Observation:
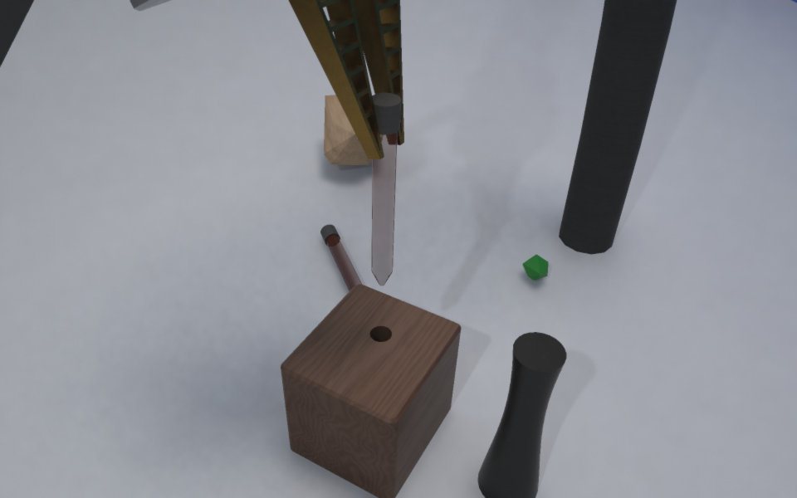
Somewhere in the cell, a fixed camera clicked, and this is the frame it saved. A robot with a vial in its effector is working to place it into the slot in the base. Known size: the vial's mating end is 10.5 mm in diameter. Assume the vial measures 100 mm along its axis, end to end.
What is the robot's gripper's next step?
It's lined up and straight, so slide it straight in.
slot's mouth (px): [380, 333]
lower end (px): [381, 284]
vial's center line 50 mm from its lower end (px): [383, 201]
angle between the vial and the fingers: 17°
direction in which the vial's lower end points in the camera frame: [-0.03, 0.78, 0.62]
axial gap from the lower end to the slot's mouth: 34.9 mm
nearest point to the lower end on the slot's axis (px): [382, 284]
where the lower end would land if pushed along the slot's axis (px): [380, 333]
